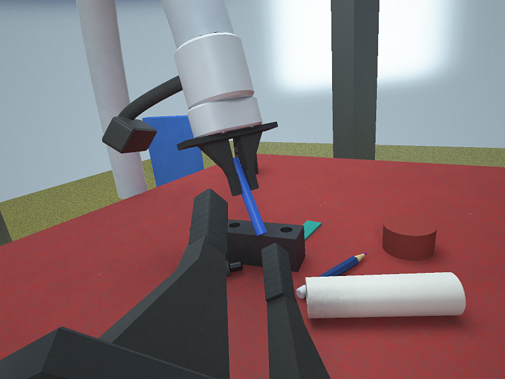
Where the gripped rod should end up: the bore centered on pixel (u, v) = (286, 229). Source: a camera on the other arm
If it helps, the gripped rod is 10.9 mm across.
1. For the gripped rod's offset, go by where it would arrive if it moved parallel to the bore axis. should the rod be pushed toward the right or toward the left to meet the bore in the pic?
toward the right
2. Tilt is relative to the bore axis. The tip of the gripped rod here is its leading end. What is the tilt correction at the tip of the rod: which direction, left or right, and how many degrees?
Left, 17°
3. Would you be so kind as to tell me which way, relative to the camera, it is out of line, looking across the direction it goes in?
Toward the camera
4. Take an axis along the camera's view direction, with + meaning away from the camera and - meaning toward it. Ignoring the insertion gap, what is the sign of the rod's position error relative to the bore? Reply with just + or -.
-
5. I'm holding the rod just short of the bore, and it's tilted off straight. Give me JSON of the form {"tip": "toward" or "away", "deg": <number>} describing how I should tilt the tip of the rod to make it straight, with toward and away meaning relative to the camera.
{"tip": "away", "deg": 30}
